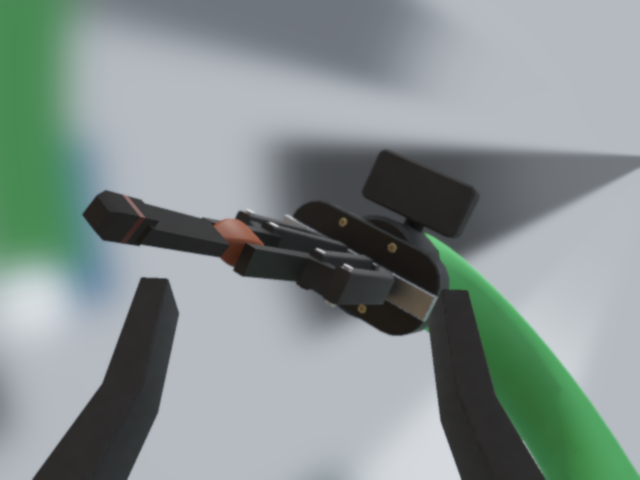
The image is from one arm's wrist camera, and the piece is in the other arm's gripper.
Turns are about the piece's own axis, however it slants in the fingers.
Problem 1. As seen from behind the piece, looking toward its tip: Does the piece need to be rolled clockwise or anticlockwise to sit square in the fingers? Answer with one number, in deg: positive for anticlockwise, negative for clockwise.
-15

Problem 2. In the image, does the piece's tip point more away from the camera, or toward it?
toward

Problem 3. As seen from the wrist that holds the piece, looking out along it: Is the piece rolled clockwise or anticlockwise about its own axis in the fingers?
anticlockwise
